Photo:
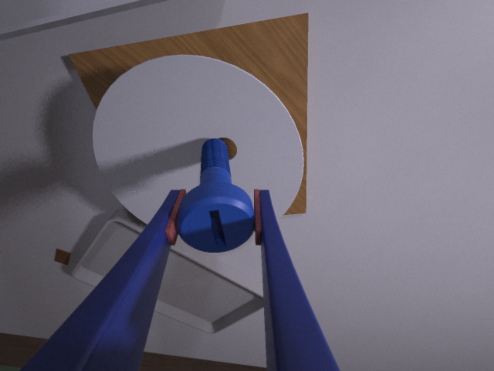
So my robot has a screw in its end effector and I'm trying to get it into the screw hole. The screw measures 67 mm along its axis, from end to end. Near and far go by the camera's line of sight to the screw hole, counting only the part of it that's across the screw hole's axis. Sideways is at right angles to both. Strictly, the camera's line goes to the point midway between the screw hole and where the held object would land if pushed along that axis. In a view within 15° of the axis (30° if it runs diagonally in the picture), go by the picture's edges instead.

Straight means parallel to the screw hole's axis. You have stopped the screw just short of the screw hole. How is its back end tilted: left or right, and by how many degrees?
Right, 10°

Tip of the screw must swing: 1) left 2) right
2

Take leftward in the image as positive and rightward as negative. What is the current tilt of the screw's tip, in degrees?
10°

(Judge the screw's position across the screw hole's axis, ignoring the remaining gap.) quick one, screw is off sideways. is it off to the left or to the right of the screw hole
to the left

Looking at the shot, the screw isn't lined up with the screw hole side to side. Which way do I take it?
Right
